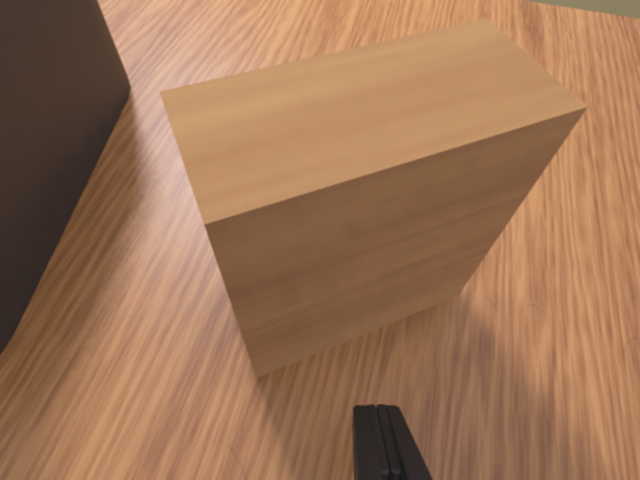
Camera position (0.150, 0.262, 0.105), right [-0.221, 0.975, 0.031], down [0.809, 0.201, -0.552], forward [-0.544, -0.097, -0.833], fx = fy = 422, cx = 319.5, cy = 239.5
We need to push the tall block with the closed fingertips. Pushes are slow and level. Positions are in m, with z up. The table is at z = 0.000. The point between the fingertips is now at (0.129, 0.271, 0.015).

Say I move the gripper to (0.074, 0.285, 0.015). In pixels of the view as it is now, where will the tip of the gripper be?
(454, 213)

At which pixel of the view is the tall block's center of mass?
(354, 224)

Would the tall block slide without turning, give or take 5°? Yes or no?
No

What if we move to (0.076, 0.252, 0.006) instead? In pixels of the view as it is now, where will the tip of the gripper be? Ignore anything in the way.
(331, 215)
